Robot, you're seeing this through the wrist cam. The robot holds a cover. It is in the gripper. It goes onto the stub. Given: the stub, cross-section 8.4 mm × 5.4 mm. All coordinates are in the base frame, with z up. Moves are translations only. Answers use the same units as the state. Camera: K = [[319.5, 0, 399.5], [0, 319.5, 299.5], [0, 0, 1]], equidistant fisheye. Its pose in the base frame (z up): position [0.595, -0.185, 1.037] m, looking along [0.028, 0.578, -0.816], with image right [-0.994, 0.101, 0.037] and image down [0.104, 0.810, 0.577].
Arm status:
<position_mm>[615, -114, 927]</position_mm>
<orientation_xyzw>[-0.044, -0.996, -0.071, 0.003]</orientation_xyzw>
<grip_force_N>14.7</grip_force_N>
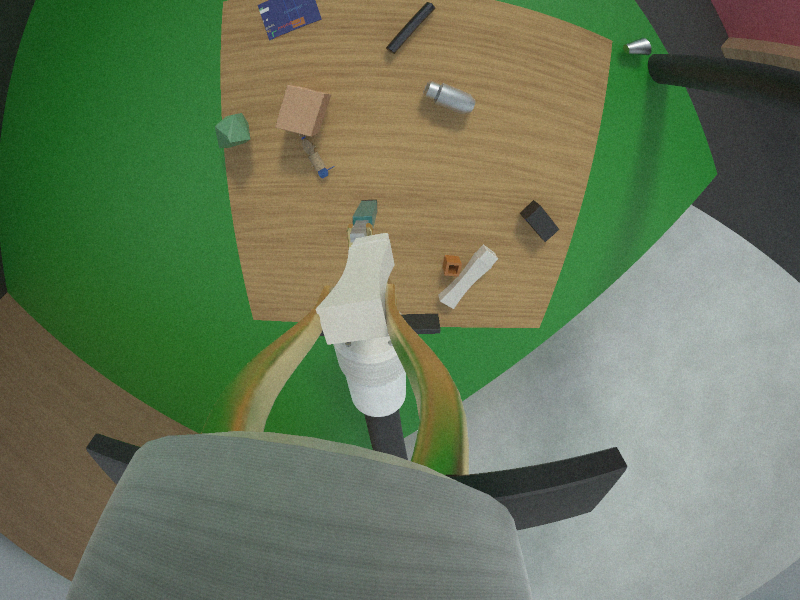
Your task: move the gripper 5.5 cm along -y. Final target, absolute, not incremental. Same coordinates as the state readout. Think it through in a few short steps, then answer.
Now at [615, -114, 927]
Move by [0, -55, 0]
x: 615 + 0 = 615
y: -114 - 55 = -169
z: 927 + 0 = 927
Answer: [615, -169, 927]
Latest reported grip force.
14.7 N
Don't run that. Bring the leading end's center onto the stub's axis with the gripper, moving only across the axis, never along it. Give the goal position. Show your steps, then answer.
Now at [615, -114, 927]
Move by [9, -8, -1]
x: 615 + 9 = 624
y: -114 - 8 = -122
z: 927 - 1 = 926
Answer: [624, -122, 926]
